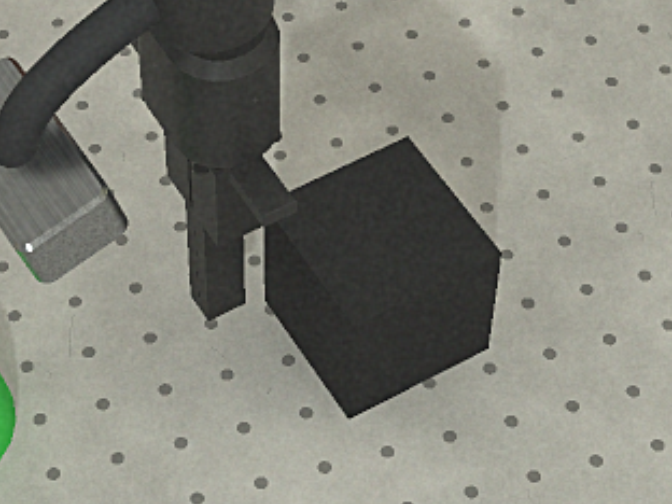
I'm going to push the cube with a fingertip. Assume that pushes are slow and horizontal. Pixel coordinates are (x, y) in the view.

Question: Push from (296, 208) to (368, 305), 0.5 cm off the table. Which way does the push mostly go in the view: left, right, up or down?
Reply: down

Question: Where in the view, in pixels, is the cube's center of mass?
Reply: (378, 277)

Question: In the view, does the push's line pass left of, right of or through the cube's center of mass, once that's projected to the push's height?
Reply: Through it

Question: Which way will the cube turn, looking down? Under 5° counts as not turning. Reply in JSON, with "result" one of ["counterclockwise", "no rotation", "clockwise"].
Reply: {"result": "no rotation"}
